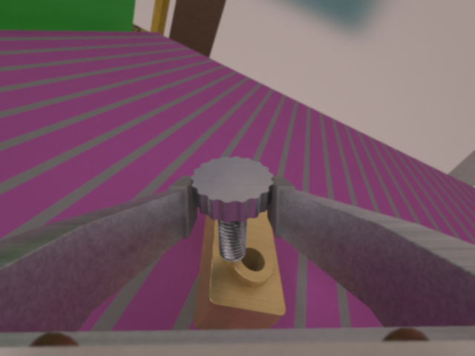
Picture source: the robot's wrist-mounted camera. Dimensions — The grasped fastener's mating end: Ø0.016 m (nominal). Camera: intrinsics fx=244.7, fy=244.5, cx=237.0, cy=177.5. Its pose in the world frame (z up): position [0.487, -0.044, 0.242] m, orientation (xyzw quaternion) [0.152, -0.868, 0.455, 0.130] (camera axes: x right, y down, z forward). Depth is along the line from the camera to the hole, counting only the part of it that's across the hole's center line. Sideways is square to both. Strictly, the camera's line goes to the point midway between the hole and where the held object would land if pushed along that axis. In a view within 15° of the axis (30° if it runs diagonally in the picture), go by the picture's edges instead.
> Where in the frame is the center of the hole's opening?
(252, 259)
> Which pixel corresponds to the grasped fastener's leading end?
(232, 251)
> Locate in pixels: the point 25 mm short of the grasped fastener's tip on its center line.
(232, 220)
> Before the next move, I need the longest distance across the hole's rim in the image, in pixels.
28
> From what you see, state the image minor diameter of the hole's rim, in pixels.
20
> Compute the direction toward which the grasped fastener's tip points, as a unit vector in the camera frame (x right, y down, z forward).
[-0.01, 0.83, 0.56]
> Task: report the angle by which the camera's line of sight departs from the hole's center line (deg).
42.5
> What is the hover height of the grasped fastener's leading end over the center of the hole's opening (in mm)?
4
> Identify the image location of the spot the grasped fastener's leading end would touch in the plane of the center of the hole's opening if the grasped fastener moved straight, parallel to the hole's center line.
(230, 255)
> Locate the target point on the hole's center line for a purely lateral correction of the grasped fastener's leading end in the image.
(255, 255)
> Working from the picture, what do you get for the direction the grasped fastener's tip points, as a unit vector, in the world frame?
[-0.36, -0.01, -0.93]
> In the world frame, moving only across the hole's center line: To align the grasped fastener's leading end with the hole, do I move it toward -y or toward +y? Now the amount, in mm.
4 mm -y
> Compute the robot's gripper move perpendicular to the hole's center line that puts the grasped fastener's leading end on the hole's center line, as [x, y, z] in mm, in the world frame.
[-14.4, -3.9, 0.0]
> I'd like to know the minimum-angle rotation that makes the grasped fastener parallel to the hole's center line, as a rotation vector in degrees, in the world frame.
[1, -21, 0]
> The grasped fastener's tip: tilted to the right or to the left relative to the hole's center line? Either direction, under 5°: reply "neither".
right
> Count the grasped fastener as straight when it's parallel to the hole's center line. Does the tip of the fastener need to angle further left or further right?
Further left
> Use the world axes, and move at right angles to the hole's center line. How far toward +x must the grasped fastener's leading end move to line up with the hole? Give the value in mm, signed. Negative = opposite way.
-14
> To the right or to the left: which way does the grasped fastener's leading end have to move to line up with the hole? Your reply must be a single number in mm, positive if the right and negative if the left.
12
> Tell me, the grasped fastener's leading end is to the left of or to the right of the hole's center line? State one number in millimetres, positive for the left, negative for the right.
12
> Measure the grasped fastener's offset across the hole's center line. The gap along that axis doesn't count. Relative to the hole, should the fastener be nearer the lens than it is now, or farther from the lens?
Farther
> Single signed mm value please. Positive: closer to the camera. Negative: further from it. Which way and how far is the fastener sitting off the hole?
8
